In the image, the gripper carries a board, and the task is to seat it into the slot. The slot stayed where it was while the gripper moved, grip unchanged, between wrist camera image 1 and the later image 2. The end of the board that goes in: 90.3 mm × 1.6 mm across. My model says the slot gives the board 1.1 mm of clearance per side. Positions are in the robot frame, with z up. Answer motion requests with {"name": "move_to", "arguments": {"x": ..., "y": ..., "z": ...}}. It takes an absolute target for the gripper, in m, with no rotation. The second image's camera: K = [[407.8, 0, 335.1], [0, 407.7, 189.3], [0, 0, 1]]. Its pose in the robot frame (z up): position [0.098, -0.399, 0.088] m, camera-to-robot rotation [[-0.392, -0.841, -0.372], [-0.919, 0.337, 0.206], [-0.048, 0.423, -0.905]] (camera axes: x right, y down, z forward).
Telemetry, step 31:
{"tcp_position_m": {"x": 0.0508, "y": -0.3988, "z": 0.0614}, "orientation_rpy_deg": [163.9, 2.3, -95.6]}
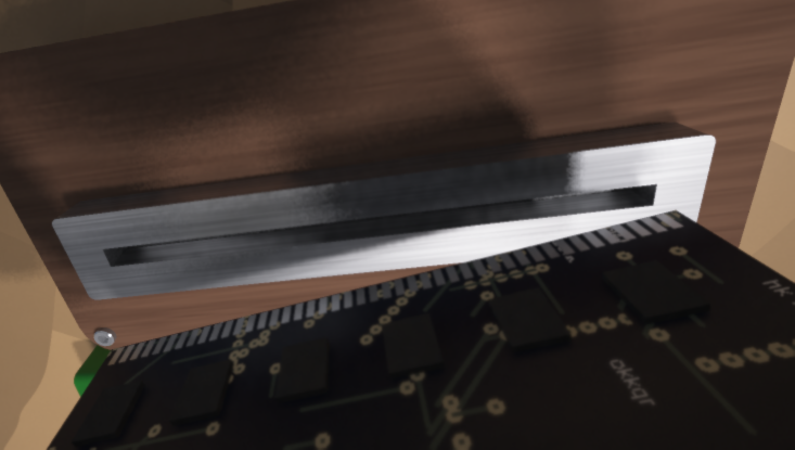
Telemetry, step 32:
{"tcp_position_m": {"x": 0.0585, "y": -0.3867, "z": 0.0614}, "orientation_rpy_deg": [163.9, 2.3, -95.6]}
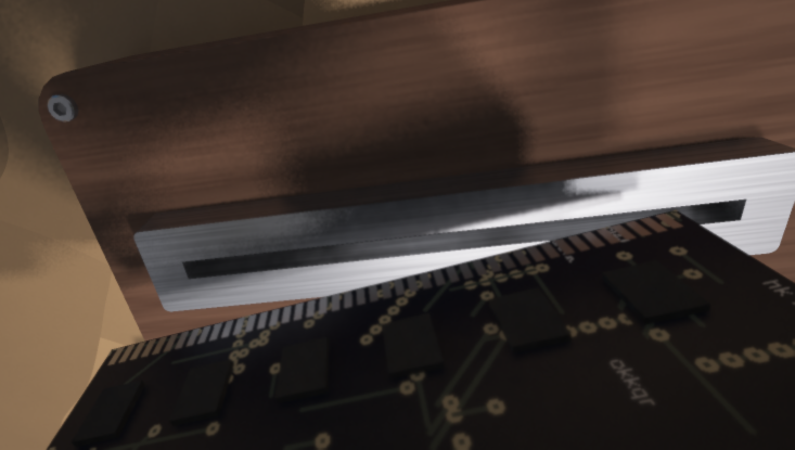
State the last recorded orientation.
[163.9, 2.3, -95.6]
